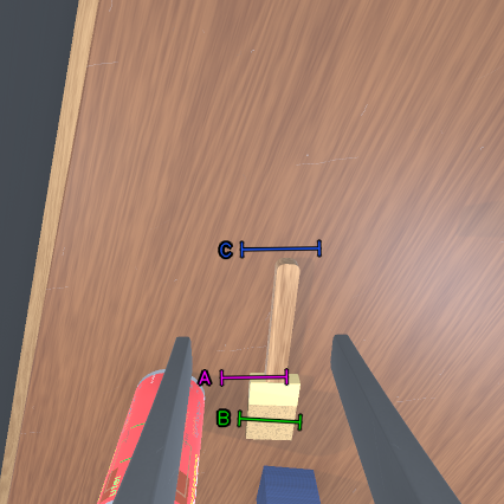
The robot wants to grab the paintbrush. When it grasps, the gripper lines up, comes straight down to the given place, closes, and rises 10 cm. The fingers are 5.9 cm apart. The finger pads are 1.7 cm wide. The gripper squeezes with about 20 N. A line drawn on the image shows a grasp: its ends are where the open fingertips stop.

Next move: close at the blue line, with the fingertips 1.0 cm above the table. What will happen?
The fingers miss it, and close on air.
